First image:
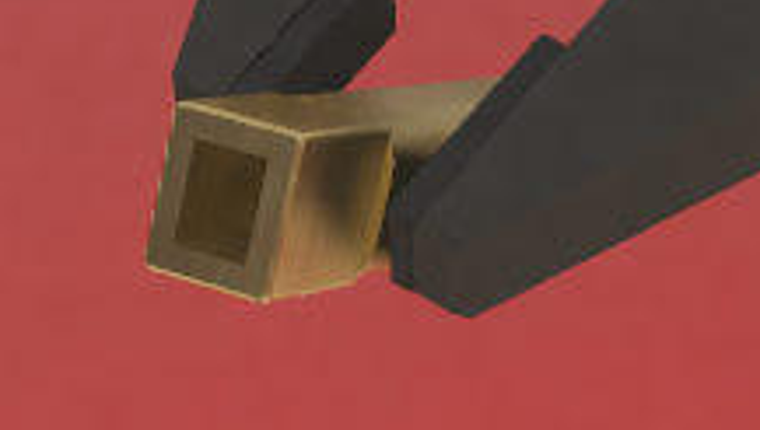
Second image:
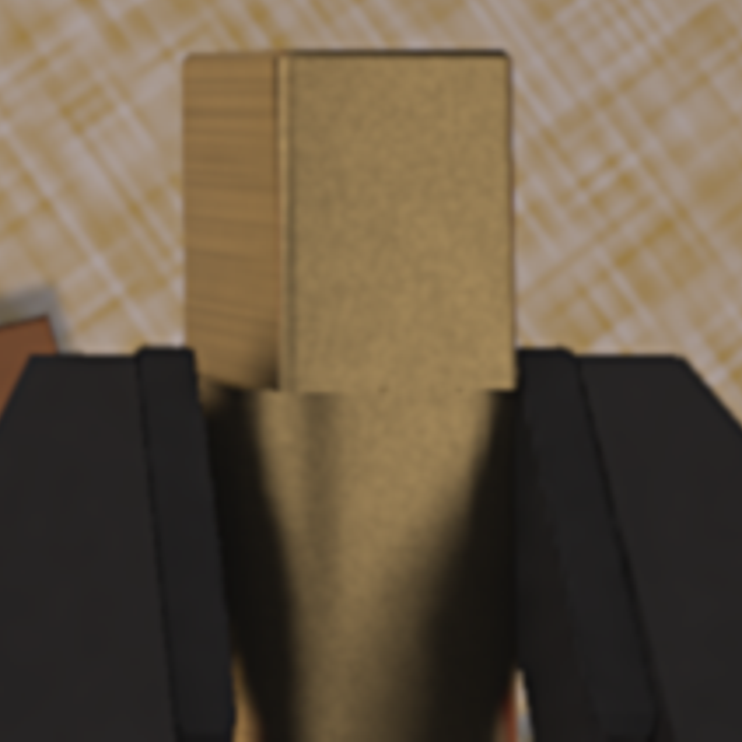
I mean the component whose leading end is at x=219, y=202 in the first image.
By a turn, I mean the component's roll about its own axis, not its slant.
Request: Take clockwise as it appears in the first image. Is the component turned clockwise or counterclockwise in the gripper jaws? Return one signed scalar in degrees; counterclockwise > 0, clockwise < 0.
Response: 13
